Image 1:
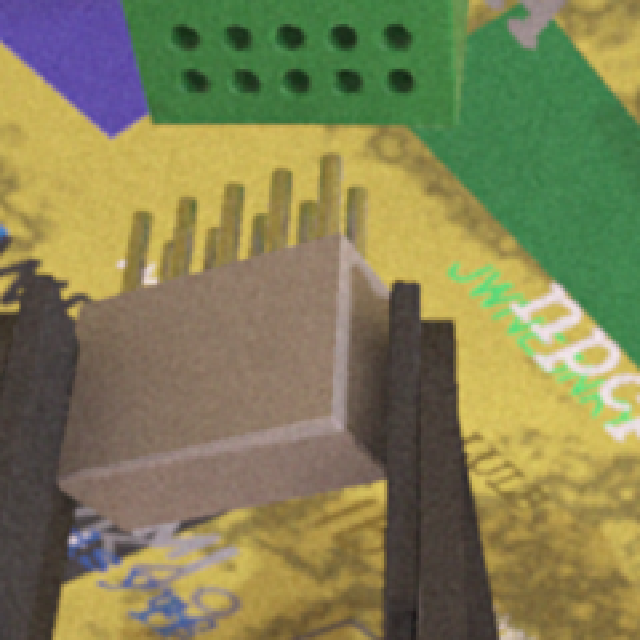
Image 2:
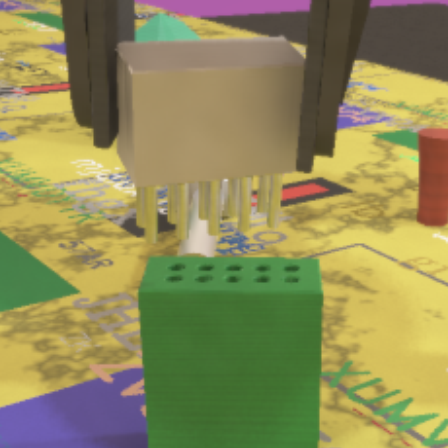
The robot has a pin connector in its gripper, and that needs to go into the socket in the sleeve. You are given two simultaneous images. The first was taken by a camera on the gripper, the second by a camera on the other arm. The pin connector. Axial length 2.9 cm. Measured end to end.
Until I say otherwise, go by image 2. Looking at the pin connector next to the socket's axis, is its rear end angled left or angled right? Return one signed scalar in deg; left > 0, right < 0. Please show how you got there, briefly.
Leading end at (208, 224)
20 mm back along its center line: (212, 109)
If it were straight, that would be at (205, 100)
The difference has a component of 6.9 px right
At about 6.67 px/mm, that's 6.9 / 6.67 = 1.0 mm
Its rear end leans asin(1.0 / 20) = 3° that way, so its leading end points left
So: -3
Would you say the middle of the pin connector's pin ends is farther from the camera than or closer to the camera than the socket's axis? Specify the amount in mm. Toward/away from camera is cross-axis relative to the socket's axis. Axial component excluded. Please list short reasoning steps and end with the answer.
Image 2: leading end at (208, 224), socket at (232, 272)
Image 1: leading end at (248, 204), socket at (292, 61)
Let g be the gap along the axis, d the offset away from image 2's camera, and s the offset to the right in image 2
s ≈ -3.8 mm
In image 2 it looks 7.8 mm out along the axis: 0.92 g + 0.38 d = 7.8
In image 1 it looks 13.9 mm out along the axis: 0.59 g - 0.75 d - 0.31 s = 13.9
Solving: g = 11.7 mm, d = -7.8 mm
So: closer, 7.8 mm
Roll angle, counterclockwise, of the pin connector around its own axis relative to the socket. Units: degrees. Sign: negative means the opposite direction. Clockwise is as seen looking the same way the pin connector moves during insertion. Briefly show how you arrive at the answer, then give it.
Across its leading end, its midline runs from (141, 233) to (272, 217)
Matched to the socket, that would run from (139, 220) to (277, 229)
So it's rolled about 21° counterclockwise
So: 21
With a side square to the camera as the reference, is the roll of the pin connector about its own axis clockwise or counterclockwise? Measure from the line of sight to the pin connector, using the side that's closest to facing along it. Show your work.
Across its leading end, its midline runs from (141, 233) to (272, 217)
Square to the camera, that would run from (139, 221) to (277, 228)
So it's rolled about 18° counterclockwise
So: counterclockwise
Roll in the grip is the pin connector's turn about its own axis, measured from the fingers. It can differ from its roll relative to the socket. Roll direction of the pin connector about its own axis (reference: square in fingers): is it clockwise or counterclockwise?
counterclockwise
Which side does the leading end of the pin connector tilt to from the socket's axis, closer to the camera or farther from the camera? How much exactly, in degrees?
farther, 11 degrees
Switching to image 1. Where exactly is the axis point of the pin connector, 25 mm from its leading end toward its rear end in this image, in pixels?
(224, 441)
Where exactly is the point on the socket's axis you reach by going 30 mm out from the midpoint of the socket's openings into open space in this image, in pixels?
(235, 279)
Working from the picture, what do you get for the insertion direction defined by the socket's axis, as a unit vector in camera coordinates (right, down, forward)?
[0.09, -0.70, 0.71]
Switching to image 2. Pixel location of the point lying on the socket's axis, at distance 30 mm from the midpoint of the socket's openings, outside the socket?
(229, 101)
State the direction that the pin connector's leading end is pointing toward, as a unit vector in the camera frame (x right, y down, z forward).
[-0.12, 0.78, 0.61]
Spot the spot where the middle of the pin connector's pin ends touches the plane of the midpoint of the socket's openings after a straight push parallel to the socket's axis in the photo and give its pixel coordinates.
(211, 290)
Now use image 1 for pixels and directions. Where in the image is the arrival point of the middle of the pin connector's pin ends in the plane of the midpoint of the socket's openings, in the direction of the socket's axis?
(269, 128)
